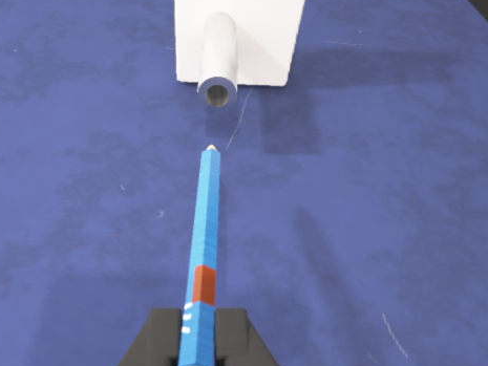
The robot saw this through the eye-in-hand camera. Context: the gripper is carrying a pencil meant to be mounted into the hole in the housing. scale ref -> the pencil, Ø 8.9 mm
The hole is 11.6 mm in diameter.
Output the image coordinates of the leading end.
(211, 145)
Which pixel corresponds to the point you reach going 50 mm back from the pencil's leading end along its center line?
(206, 213)
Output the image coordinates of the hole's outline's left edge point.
(205, 95)
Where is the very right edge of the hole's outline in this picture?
(228, 96)
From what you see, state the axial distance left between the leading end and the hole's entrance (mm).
38.5 mm
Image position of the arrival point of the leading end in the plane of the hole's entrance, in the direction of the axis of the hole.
(214, 95)
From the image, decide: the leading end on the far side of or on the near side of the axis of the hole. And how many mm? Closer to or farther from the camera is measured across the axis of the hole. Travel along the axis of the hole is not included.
Near side, 0.3 mm
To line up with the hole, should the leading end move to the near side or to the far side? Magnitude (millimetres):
Far side, 0.3 mm
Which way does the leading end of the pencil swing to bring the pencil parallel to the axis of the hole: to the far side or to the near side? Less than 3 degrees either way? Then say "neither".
Near side
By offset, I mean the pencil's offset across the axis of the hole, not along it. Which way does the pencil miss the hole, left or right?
left
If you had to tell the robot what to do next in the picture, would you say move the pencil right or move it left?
I'd say move it right.
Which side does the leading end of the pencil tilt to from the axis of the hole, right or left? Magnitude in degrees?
Right, 0.7 degrees
